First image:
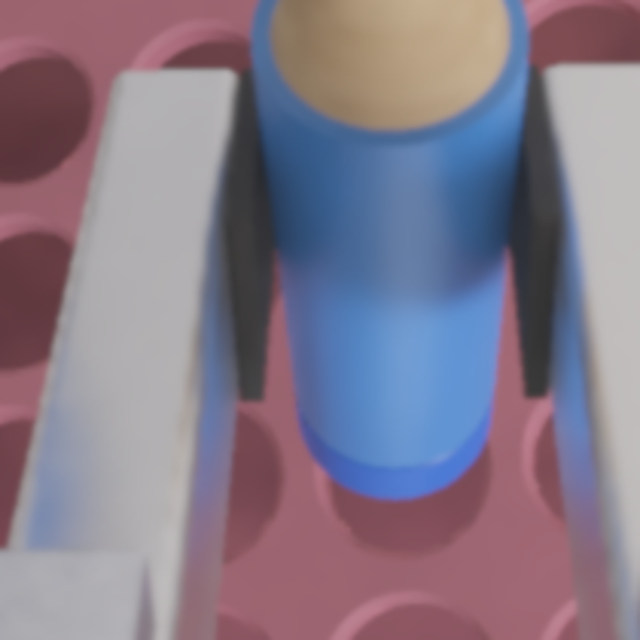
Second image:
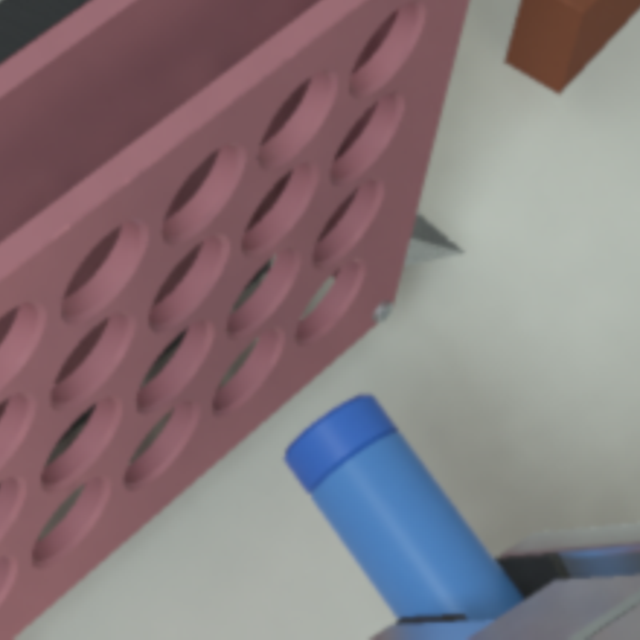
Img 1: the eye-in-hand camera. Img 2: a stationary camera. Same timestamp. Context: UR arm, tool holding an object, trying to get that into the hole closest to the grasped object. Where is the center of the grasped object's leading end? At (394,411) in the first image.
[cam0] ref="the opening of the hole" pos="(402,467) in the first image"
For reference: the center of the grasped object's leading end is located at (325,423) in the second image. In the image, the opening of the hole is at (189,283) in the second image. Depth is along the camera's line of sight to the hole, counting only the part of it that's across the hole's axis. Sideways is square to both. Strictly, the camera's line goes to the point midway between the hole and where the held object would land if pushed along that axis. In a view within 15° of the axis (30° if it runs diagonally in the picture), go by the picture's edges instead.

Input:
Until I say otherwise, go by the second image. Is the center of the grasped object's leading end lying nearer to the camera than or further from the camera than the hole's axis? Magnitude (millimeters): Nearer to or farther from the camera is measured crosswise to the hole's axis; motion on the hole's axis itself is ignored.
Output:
2.8 mm nearer
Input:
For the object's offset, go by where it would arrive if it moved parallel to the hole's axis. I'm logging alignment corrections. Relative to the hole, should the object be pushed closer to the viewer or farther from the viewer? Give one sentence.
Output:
It should be pushed farther from the viewer.
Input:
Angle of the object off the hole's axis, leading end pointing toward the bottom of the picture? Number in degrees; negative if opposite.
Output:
-15
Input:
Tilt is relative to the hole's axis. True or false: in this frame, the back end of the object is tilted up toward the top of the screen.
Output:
False
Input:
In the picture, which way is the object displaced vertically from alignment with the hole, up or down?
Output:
Down
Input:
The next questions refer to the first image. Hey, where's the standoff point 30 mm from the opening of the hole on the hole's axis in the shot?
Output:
(355,424)
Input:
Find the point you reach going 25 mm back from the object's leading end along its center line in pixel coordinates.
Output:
(392,289)
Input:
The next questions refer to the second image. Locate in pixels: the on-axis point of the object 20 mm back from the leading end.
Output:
(396,521)
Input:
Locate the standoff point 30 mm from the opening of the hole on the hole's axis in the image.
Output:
(318,386)
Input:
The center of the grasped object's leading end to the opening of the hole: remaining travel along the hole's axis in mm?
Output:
35.9 mm
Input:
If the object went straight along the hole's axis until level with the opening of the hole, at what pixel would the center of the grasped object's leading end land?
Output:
(170,298)
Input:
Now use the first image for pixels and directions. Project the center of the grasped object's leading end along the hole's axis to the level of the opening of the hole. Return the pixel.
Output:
(444,466)
